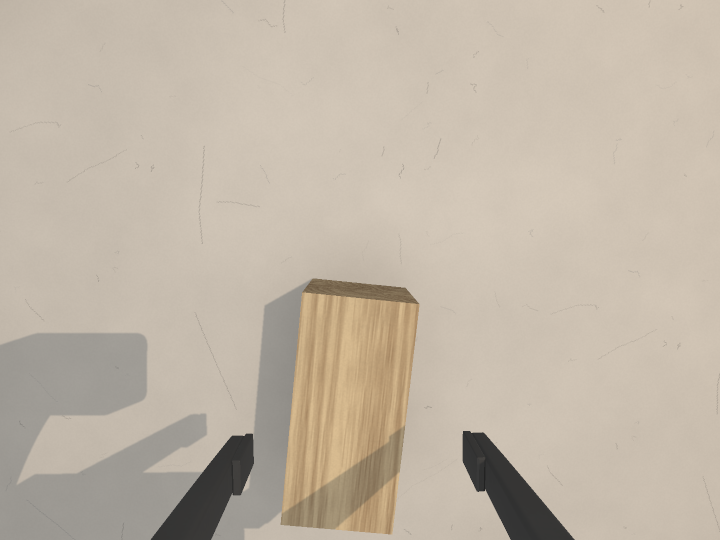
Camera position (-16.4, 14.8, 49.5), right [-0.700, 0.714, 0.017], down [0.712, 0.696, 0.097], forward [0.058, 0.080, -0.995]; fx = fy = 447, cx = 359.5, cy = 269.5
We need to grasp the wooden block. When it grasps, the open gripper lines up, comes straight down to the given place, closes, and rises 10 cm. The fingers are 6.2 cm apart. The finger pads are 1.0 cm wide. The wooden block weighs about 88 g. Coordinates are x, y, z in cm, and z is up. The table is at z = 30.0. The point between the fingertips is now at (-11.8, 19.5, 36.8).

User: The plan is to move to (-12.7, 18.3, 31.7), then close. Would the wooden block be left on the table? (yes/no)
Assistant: no

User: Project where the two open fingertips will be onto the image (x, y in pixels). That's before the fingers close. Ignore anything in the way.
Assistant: (274, 353) and (426, 351)

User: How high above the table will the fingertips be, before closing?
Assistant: 1.7 cm

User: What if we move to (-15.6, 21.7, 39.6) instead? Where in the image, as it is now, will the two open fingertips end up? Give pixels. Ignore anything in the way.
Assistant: (408, 460) and (672, 457)

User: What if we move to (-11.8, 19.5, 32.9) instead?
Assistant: (275, 398) and (437, 396)

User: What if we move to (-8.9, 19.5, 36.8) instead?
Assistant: (186, 515) and (393, 512)

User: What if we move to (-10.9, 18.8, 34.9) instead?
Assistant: (232, 426) and (415, 424)

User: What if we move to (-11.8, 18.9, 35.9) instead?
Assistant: (246, 421) and (442, 419)
